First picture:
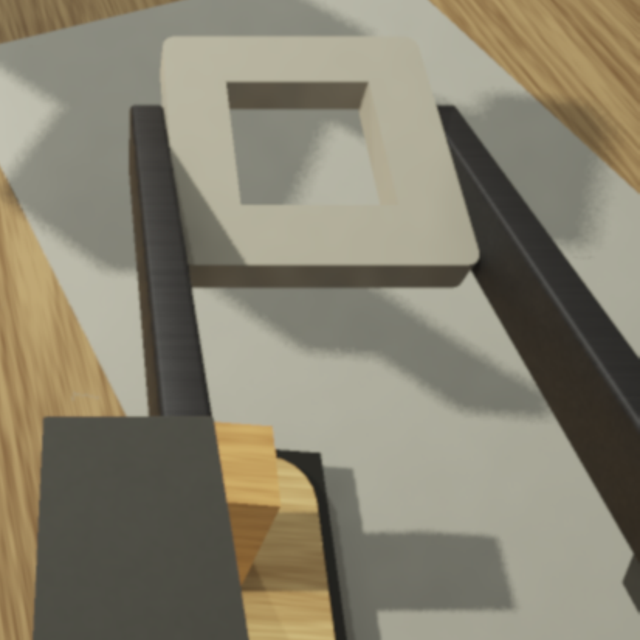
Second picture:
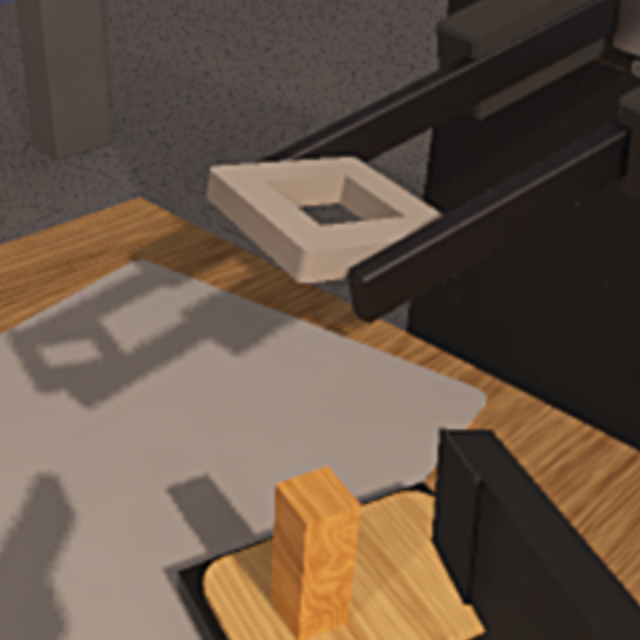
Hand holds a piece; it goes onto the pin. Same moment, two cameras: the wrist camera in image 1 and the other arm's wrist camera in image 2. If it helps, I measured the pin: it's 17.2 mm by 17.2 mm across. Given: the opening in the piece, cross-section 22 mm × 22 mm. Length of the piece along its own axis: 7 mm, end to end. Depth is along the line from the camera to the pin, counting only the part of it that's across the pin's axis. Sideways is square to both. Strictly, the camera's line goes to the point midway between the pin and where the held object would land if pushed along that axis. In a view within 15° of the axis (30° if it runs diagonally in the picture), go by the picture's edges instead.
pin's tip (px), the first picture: (235,461)
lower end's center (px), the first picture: (299,167)
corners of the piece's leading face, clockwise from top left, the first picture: (159,64), (404,64), (466,289), (174,289)
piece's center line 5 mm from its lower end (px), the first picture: (305,148)
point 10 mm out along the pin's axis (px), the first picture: (244,439)
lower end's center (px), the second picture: (327,228)
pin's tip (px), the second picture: (317,493)
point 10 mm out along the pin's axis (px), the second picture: (319,466)
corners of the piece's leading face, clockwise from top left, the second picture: (203,196), (347,183), (458,261), (300,285)
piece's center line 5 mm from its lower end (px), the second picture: (332,207)
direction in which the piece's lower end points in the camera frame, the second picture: [-0.14, 0.85, 0.50]
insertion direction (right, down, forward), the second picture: [0.01, 0.86, 0.51]
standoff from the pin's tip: 85.5 mm
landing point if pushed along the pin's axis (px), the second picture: (308,513)
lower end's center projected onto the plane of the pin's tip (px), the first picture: (210,432)
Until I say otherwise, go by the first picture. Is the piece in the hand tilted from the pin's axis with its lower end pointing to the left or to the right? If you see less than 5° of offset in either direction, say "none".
none
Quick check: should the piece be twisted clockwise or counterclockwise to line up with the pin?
clockwise
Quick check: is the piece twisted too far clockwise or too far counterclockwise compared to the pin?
counterclockwise
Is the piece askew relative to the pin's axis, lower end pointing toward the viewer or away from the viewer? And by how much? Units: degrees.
away, 9°
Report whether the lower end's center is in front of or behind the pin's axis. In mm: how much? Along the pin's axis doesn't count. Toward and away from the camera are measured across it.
behind, 3.7 mm
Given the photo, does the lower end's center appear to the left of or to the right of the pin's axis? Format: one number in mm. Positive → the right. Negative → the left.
-7.0
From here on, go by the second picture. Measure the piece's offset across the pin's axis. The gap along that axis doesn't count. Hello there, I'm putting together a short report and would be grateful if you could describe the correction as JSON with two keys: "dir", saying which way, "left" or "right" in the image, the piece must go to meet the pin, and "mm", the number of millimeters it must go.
{"dir": "right", "mm": 2.2}
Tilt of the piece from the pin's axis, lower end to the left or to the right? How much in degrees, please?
left, 8°
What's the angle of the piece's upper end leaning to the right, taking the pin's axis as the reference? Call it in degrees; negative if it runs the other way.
8
